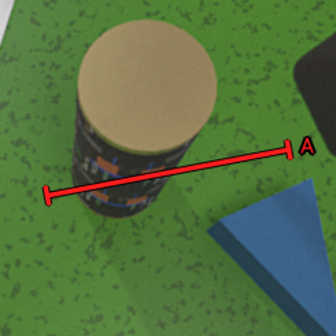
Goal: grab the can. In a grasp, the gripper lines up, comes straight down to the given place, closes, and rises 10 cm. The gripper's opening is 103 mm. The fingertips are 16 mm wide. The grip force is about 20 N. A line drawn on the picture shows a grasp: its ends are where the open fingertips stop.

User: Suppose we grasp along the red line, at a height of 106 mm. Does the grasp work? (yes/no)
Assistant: no
